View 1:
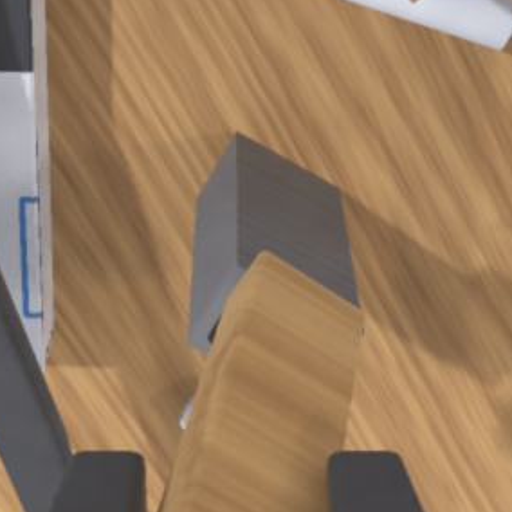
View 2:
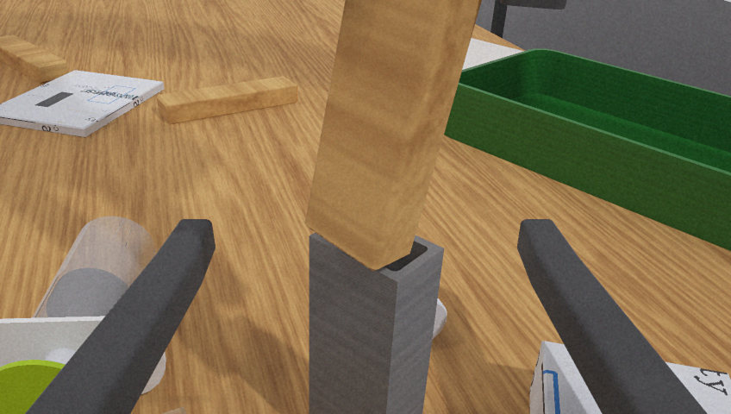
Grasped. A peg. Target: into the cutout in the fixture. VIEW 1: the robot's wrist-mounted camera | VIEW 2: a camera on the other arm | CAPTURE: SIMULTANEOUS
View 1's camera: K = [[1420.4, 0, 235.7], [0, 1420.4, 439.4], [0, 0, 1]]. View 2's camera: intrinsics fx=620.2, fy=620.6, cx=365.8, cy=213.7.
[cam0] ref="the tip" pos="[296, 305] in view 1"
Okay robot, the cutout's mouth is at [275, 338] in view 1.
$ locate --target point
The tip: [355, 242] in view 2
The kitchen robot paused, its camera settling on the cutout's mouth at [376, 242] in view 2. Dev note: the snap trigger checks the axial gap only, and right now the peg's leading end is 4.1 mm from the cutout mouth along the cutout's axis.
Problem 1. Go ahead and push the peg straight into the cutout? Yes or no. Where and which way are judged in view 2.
No. Tilt the peg's back end 9 deg to the left, pivoting on its tip. Move the peg 3.7 mm to the right and 6.9 mm further from the camera. Then push it straight in.
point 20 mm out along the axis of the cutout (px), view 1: [279, 406]
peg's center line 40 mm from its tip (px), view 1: [257, 466]
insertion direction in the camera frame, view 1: [0.00, -0.51, 0.86]
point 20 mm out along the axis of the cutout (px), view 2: [382, 146]
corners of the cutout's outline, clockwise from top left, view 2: [322, 235], [359, 215], [430, 248], [395, 272]
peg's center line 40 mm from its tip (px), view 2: [408, 16]
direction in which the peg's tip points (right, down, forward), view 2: [-0.20, 0.86, 0.47]
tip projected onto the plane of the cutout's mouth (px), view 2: [355, 261]
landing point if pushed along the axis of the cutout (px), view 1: [295, 292]
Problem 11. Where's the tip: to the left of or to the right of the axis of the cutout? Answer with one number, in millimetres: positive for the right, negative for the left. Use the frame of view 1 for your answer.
3.3
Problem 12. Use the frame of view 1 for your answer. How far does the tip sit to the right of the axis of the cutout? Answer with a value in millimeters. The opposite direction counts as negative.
3.3
